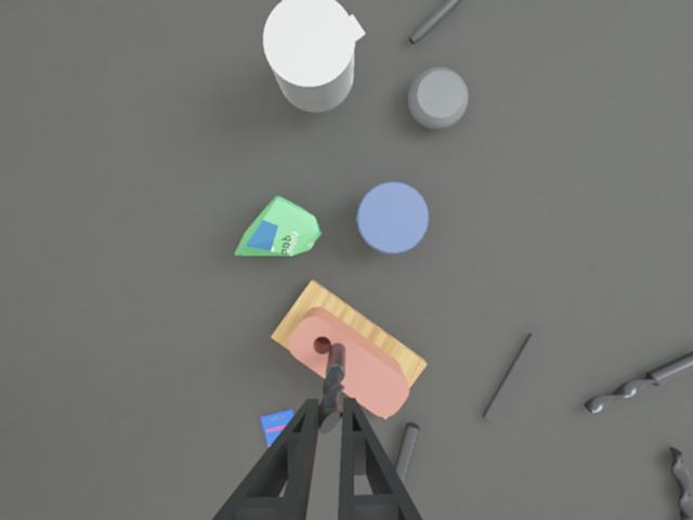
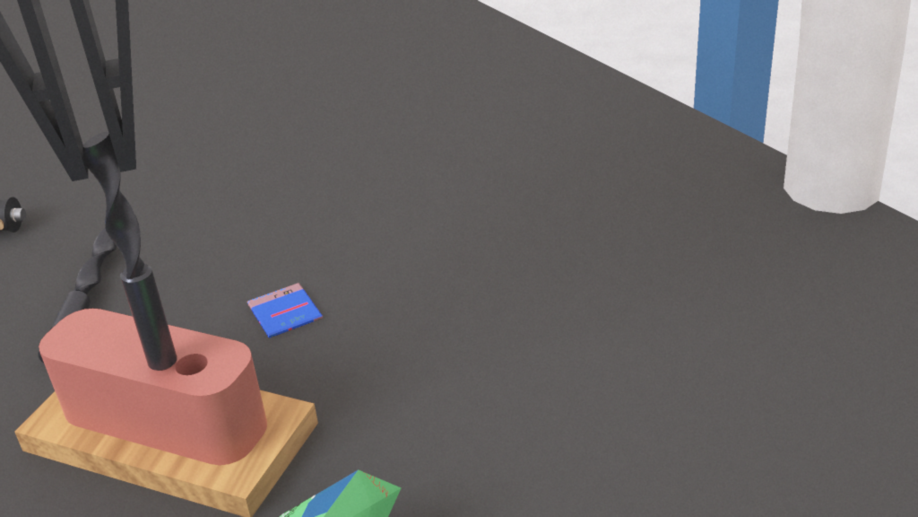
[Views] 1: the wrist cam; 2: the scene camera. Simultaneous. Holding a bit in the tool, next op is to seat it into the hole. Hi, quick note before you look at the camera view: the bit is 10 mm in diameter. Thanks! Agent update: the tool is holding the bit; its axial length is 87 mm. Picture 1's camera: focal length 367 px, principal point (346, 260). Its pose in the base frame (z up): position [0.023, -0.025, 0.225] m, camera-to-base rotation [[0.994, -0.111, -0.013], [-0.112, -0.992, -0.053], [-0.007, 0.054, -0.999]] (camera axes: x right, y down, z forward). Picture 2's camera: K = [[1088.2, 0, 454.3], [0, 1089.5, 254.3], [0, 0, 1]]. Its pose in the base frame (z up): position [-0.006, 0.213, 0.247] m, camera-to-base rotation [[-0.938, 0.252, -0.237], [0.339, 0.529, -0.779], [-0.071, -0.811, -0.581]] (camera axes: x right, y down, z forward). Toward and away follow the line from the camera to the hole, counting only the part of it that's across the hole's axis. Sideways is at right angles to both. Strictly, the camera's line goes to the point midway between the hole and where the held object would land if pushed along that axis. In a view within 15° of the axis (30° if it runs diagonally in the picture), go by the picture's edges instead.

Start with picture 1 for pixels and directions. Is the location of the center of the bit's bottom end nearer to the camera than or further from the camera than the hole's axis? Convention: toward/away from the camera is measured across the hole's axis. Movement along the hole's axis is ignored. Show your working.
Picture 1: leading end at (337, 350), hole at (322, 345)
Picture 2: leading end at (163, 362), hole at (191, 364)
Let g be the gap along the axis, d the offset away from picture 1's camera, and s the offset to the right in picture 1
s ≈ 9.7 mm
In picture 1 it looks 0.8 mm out along the axis: 0.29 g + 0.96 d - 0.07 s = 0.8
In picture 2 it looks 3.2 mm out along the axis: 0.78 g + 0.6 d + 0.19 s = 3.2
Solving: g = 0.7 mm, d = 1.3 mm
=> further
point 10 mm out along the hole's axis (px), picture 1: (320, 350)
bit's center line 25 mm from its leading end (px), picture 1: (336, 364)
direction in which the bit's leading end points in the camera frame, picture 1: [0.01, -0.05, 1.00]
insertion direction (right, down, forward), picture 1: [0.01, -0.05, 1.00]
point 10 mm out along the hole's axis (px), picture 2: (185, 341)
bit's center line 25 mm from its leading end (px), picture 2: (145, 305)
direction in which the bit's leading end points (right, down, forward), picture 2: [0.07, 0.81, 0.58]
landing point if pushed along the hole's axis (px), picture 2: (163, 364)
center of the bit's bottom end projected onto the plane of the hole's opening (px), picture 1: (337, 350)
